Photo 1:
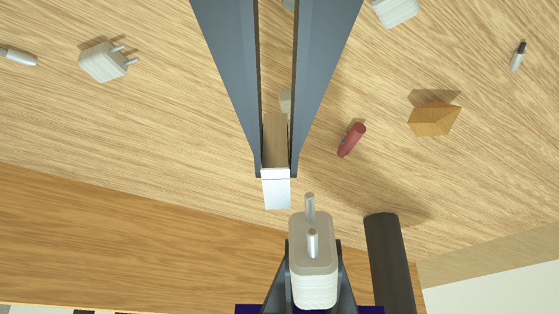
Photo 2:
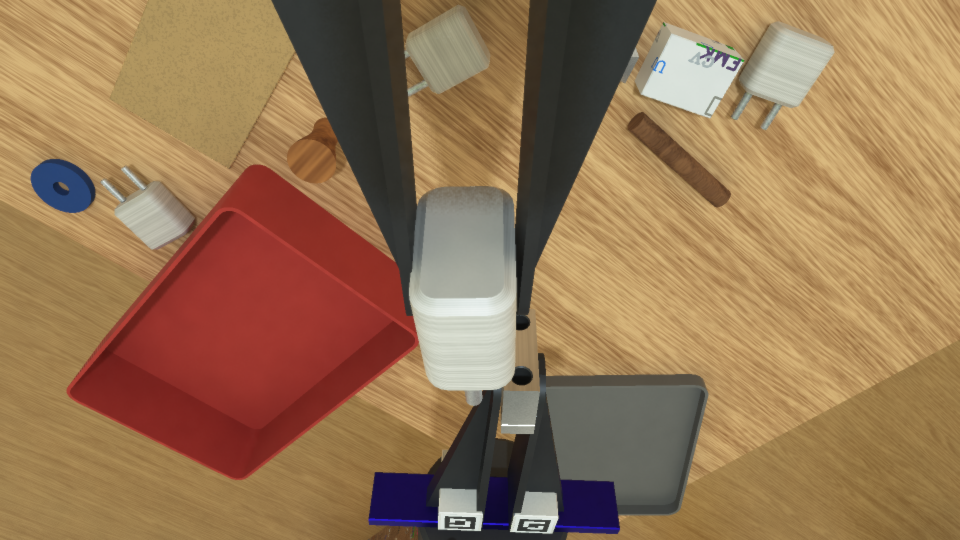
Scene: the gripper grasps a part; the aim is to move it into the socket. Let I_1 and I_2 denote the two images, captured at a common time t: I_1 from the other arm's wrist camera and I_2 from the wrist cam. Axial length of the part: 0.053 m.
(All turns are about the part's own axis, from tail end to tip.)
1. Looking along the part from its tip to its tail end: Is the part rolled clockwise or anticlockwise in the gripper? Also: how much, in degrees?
2 degrees anticlockwise
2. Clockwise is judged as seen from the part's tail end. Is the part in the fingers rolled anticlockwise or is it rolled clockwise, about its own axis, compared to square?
clockwise
